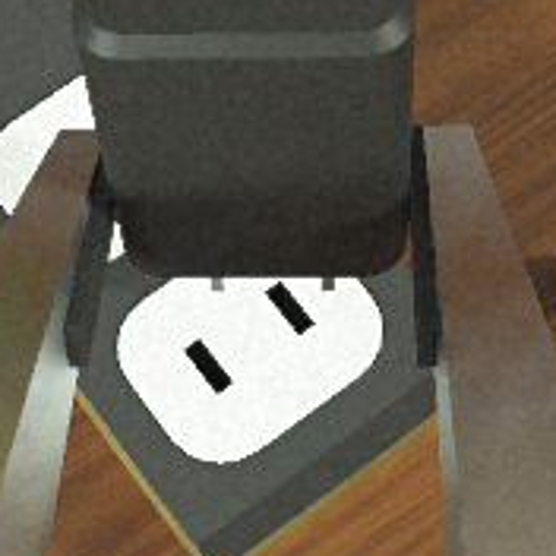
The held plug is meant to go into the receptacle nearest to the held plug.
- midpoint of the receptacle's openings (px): (249, 337)
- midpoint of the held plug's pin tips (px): (273, 269)
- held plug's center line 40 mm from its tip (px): (254, 71)
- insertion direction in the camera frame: [0.05, 0.53, 0.84]
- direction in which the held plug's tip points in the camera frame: [0.02, 0.67, 0.74]
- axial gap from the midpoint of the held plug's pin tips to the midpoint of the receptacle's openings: 18.3 mm
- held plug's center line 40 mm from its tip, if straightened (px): (240, 131)
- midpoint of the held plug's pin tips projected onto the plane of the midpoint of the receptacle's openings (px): (284, 316)
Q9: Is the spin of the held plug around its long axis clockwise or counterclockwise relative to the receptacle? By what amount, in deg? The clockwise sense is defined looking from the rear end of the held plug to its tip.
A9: clockwise, 37°
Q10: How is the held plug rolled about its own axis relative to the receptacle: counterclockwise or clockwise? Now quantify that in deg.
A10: clockwise, 37°
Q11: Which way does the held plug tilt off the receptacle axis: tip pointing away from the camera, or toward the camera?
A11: toward
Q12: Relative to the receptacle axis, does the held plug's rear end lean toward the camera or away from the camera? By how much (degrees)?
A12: away, 9°
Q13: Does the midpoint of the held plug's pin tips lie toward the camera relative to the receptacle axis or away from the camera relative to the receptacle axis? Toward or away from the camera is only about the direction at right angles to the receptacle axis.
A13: away
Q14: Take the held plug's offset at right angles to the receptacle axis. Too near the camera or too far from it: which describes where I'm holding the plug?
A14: Too far from it.
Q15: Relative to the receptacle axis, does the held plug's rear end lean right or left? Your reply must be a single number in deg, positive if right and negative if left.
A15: 4
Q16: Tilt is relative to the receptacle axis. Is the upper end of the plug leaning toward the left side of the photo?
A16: No
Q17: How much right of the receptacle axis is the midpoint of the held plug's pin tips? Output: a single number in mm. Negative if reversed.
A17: 5.0
